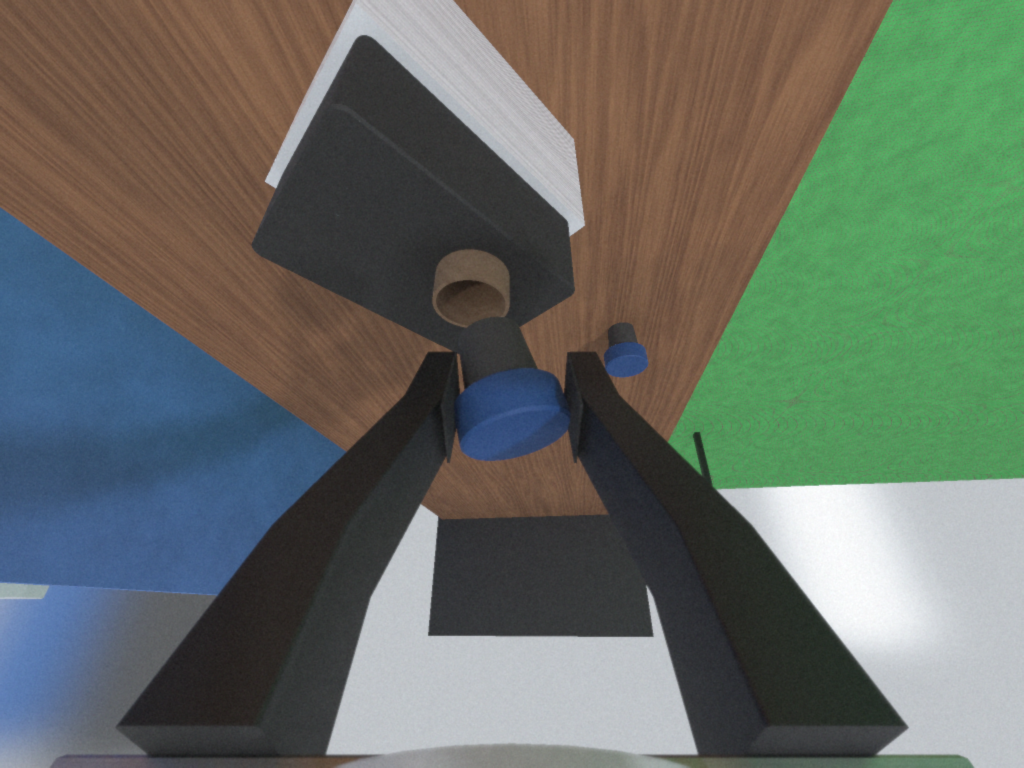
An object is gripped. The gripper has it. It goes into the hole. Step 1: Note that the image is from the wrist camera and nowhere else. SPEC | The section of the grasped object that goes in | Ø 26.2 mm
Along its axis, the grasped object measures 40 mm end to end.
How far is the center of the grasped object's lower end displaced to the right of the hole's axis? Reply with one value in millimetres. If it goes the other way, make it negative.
7
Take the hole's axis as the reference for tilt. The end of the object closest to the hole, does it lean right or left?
It leans left.
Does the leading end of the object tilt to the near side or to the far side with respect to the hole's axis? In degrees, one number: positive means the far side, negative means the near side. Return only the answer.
3
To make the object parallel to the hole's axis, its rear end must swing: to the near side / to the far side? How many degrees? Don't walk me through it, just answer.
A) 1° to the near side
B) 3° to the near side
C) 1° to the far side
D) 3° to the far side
D
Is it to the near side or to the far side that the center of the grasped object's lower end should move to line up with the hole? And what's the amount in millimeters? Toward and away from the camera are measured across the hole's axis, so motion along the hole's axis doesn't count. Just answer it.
Far side, 2 mm
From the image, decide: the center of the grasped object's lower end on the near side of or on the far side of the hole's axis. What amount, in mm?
Near side, 2 mm
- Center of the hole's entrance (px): (471, 304)
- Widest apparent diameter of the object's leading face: 64 px
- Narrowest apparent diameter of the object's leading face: 38 px
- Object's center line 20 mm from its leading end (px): (502, 384)
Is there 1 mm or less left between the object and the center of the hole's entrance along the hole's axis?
No
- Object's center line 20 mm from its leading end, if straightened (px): (487, 386)
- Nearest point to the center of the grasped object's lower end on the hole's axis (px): (468, 339)
